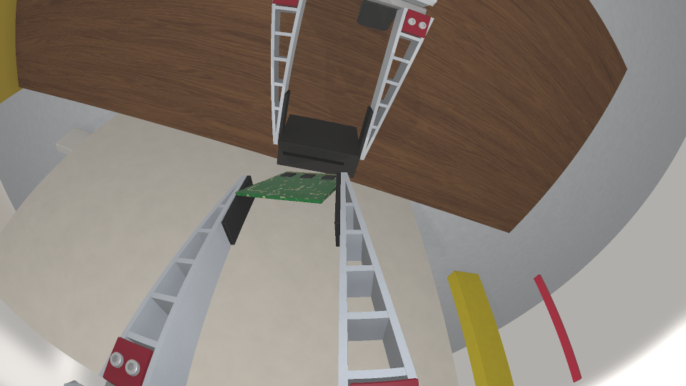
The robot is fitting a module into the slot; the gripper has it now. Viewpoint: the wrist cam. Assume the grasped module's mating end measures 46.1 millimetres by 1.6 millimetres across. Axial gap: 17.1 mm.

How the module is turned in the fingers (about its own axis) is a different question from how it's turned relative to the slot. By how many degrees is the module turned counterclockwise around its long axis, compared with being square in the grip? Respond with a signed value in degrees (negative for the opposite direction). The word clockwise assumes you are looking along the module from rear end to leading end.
-3
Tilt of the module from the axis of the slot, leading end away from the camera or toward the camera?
away
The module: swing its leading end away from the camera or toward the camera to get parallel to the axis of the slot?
toward
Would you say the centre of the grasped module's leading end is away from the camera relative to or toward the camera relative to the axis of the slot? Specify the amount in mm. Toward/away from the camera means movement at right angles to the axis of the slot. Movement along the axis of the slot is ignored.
away, 1.3 mm
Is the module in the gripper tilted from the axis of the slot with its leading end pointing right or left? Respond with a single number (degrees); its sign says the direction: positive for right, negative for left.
17
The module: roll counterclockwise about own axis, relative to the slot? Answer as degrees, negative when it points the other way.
15
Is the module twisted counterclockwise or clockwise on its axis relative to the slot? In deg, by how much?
counterclockwise, 15°
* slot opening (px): (313, 158)
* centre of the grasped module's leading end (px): (316, 174)
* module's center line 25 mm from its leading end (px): (304, 181)
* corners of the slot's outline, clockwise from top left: (283, 151), (344, 162), (343, 165), (282, 154)
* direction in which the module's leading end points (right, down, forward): [0.21, -0.24, 0.95]
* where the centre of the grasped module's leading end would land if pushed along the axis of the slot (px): (318, 160)
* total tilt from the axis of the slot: 30°
